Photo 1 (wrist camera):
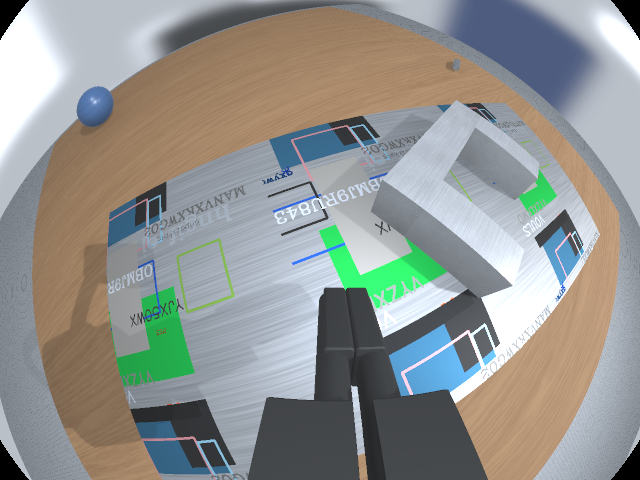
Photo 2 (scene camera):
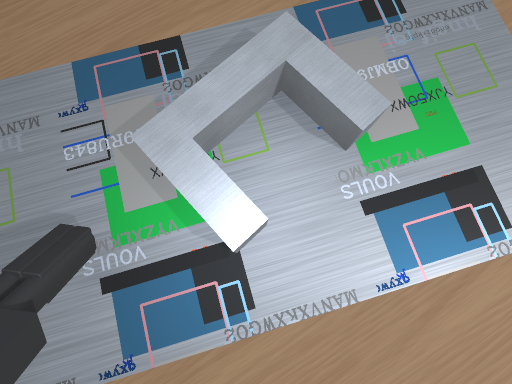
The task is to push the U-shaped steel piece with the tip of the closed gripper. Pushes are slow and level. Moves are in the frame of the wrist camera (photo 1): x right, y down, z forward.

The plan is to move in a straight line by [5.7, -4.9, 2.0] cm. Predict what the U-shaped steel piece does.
It slides along with almost no turn.

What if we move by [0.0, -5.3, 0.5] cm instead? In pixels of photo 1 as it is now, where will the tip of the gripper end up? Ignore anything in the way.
[343, 190]

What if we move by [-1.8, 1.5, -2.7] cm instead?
[300, 364]

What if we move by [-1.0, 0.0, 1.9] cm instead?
[321, 296]

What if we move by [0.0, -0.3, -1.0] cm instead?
[346, 304]

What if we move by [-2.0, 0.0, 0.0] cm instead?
[300, 305]

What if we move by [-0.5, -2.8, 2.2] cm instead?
[332, 244]

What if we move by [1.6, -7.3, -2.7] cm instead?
[391, 125]
